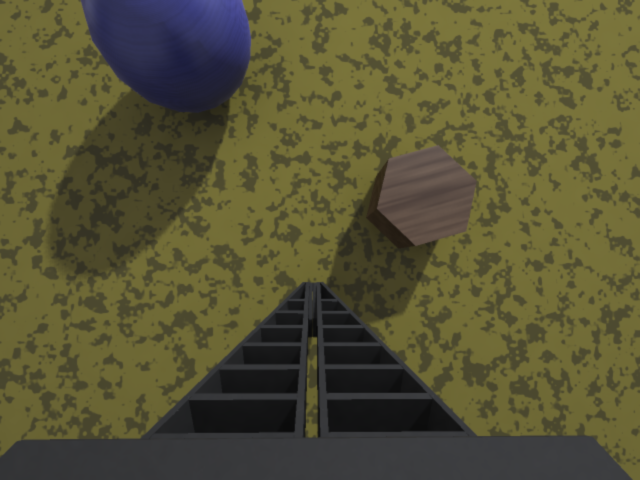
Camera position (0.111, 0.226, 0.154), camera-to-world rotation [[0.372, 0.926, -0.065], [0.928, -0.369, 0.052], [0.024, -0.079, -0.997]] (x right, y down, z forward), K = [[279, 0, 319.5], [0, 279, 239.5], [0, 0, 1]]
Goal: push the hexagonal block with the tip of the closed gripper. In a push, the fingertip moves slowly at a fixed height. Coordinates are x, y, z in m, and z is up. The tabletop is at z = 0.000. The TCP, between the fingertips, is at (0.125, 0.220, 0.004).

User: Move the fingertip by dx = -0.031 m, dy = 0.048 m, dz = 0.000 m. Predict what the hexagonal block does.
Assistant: It slides, and turns clockwise by about 10° (seen from above).
